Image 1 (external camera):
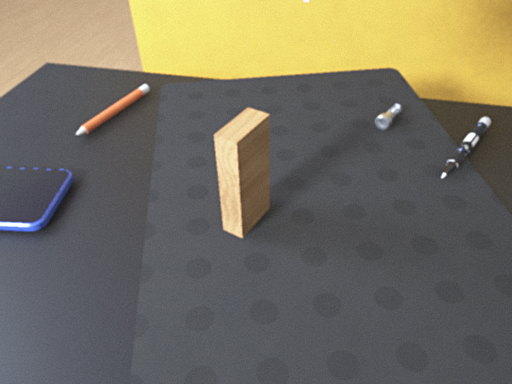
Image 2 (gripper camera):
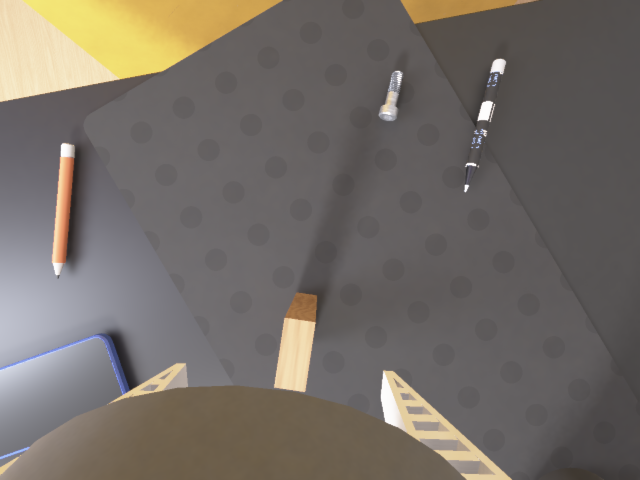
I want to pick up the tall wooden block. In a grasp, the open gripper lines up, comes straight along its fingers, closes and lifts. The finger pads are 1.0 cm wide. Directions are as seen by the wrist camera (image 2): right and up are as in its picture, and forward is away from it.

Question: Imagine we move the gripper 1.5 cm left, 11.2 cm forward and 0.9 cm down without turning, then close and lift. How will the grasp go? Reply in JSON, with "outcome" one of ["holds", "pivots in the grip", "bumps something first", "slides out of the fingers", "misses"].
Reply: {"outcome": "holds"}
